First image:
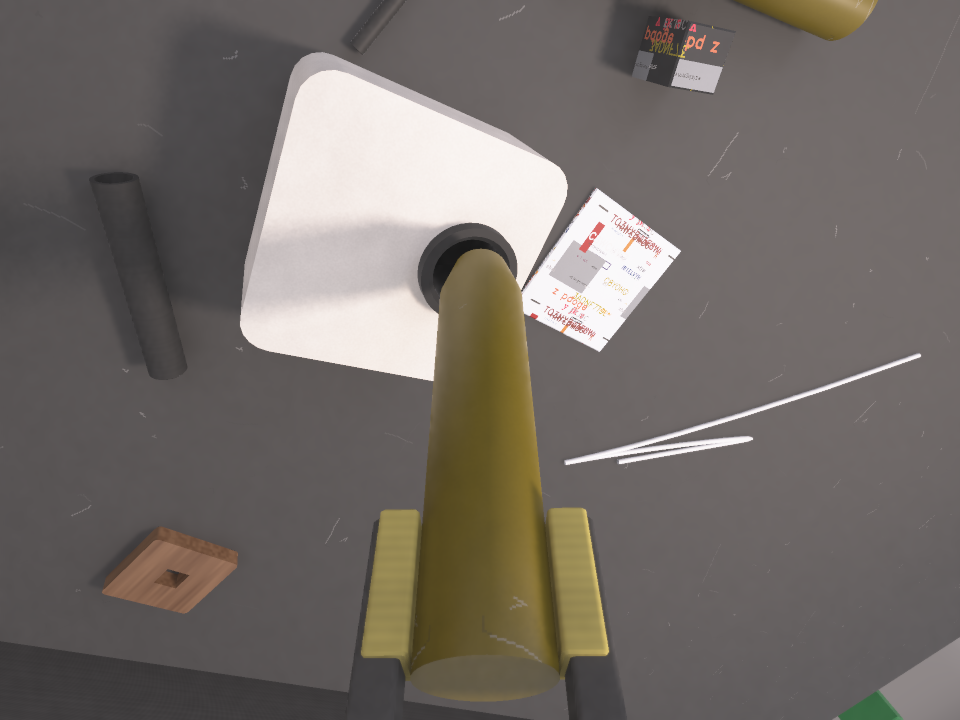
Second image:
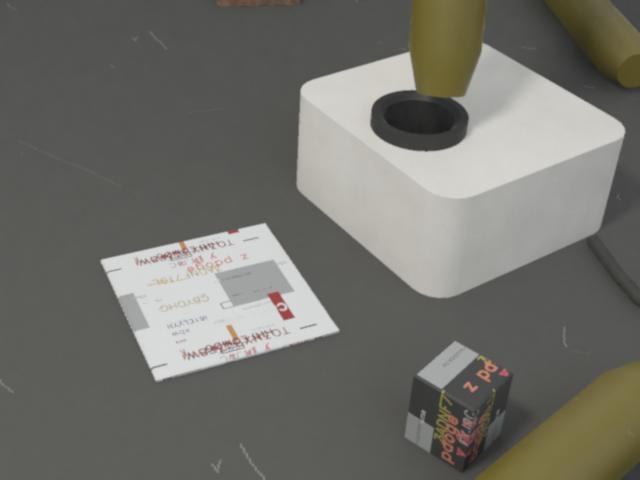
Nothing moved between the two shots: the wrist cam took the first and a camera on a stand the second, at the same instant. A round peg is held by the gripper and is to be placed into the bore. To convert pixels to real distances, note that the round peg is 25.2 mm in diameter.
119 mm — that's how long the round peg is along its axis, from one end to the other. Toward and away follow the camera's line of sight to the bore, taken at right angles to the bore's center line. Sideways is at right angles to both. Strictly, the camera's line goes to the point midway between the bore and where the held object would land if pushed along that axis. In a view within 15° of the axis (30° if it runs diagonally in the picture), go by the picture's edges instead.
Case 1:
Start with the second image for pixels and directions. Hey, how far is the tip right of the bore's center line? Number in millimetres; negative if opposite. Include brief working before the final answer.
Tip at [440, 93], bore at [420, 113]
Gap along the axis ≈ 10.6 mm
Pushed straight in, it lands at [437, 119]
Its miss has a component of 17.6 px right
Scale that way ≈ 2.81 px/mm
Offset = 17.6 / 2.81 = 6.3 mm
Final answer: 6.3
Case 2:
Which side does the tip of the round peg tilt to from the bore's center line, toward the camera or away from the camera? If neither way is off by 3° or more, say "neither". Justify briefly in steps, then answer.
If it were straight, the round peg would be seen about 62° from end-on
It's seen about 81° from end-on
Its back end leans 81 - 62 = 19° away from the camera, so its tip points toward the camera
Final answer: Toward
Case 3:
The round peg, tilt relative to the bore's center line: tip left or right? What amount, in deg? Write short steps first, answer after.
Tip at [440, 93]
20 mm back along its center line: [446, 35]
If it were straight, that would be at [447, 40]
The difference has a component of 1.8 px left
At about 2.95 px/mm, that's 1.8 / 2.95 = 0.6 mm
Its back end leans asin(0.6 / 20) = 2° that way, so its tip points right
Final answer: Right, 2°
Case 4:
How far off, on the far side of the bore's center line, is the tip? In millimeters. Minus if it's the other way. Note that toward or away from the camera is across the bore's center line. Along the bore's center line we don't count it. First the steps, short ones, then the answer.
The second image: tip at [440, 93], bore at [420, 113]
The first image: tip at [480, 271], bore at [470, 276]
Let g be the gap along the axis, d the offset away from the second image's camera, and s the offset to the right in the second image
s ≈ 6.3 mm
In the second image it looks 7.8 mm out along the axis: 0.87 g + 0.49 d = 7.8
In the first image it looks 3.7 mm across the axis (right is positive): -0.99 d + 0.13 s = 3.7
Solving: g = 10.6 mm, d = -2.9 mm
Final answer: -2.9
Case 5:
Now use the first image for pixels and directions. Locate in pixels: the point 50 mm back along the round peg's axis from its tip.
[481, 383]
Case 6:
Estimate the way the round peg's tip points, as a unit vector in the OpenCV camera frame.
[-0.01, -0.69, 0.72]
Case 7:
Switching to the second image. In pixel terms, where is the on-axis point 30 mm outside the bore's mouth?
[429, 36]
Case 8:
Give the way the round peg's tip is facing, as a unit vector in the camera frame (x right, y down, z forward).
[-0.06, 0.95, 0.30]
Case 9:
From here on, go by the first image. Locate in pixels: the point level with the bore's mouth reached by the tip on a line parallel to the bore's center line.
[471, 258]
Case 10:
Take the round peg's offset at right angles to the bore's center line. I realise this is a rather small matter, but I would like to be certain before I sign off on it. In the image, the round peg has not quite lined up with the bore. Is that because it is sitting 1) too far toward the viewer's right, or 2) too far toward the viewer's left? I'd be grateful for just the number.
1
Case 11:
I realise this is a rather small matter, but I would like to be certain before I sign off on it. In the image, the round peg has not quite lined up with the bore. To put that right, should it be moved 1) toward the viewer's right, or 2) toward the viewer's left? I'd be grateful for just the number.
2
